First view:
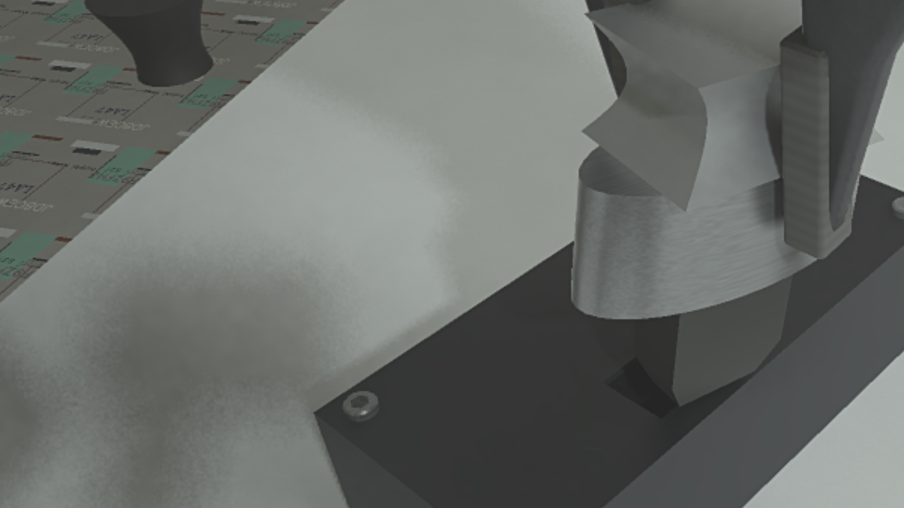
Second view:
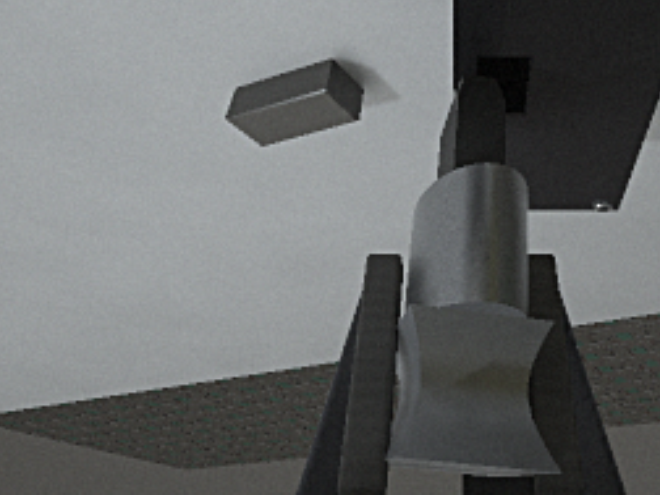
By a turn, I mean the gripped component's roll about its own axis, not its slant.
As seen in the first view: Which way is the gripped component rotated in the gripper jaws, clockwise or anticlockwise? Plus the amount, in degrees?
11° clockwise
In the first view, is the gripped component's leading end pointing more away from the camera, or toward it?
Away
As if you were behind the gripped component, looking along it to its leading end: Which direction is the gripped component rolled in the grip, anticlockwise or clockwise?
Clockwise
